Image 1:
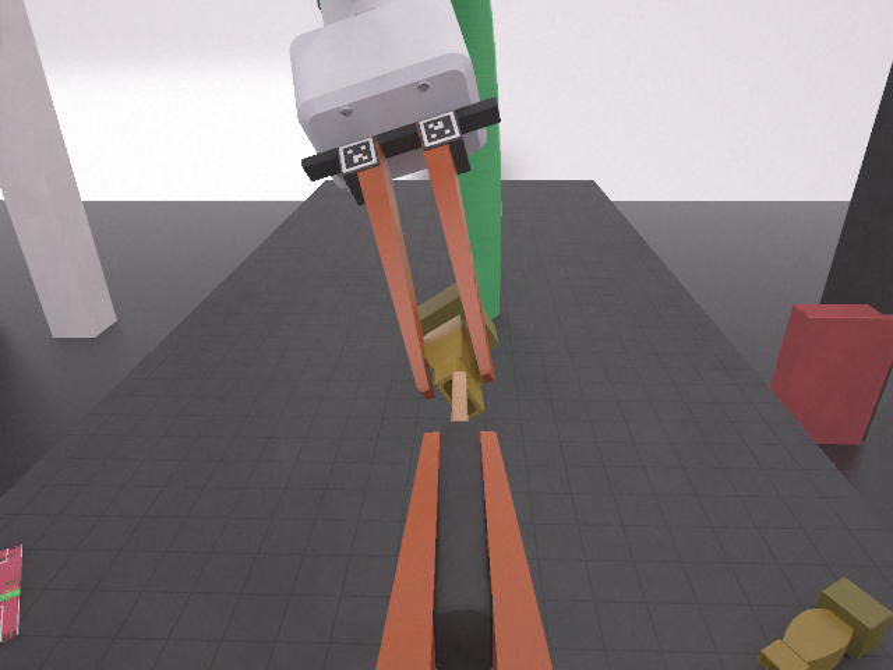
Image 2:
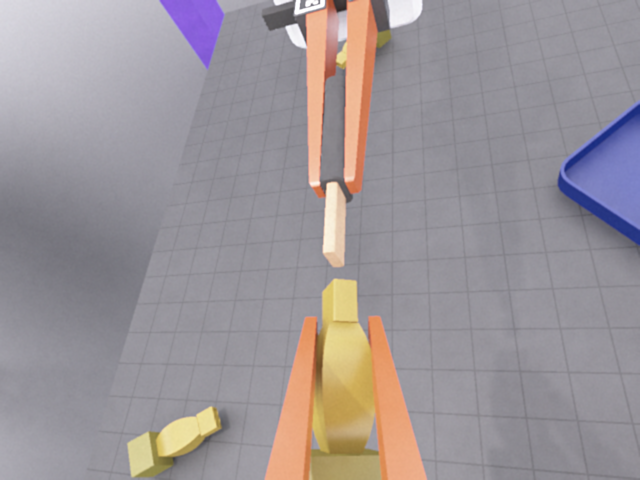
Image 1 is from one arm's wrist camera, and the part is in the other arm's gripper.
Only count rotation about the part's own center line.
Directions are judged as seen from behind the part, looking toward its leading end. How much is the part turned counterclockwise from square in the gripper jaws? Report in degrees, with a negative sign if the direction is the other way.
-16.1
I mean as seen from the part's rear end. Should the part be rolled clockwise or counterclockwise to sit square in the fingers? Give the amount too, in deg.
16.1 degrees counterclockwise
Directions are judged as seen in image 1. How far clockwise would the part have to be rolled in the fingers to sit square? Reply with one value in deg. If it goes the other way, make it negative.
16.1
